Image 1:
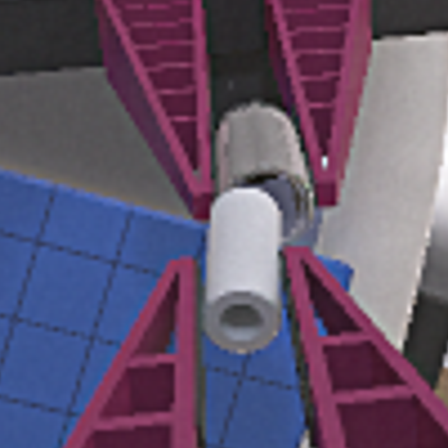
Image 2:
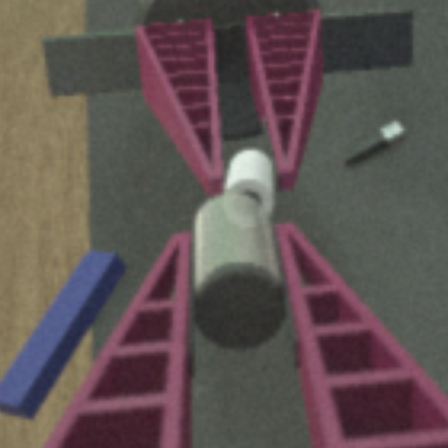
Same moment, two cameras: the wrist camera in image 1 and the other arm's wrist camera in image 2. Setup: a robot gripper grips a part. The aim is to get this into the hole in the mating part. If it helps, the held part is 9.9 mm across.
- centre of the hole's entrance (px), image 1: (267, 209)
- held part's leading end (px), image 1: (245, 217)
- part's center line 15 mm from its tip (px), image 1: (242, 279)
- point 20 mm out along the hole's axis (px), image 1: (277, 272)
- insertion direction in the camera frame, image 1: [-0.07, -0.27, 0.96]
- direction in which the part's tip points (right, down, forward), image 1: [0.00, -0.40, 0.92]
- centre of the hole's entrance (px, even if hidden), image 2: (232, 226)
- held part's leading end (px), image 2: (248, 203)
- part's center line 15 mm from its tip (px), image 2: (250, 182)
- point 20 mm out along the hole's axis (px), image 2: (229, 185)
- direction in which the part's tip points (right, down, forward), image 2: [-0.02, 0.16, -0.99]
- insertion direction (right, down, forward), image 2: [0.07, 0.29, -0.96]
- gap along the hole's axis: 5.9 mm
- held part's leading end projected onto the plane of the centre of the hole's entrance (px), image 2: (249, 215)
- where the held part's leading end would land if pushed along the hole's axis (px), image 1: (243, 200)

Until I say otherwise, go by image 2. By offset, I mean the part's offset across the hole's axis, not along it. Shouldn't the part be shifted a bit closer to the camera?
No

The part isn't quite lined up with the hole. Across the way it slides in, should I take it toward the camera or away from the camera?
away

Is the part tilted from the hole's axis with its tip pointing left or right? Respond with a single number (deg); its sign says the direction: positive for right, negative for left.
-4

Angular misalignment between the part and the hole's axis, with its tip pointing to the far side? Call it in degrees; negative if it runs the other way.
-8

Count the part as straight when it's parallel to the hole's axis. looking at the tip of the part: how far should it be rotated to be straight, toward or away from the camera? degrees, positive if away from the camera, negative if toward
+8°

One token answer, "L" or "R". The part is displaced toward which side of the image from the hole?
R

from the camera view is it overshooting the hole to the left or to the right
to the right

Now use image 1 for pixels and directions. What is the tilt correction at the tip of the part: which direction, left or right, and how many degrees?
Left, 5°

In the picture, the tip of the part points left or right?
right

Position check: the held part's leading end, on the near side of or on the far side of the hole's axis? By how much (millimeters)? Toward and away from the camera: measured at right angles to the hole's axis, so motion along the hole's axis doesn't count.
2.1 mm to the near side

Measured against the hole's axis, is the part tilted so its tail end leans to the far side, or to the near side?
far side
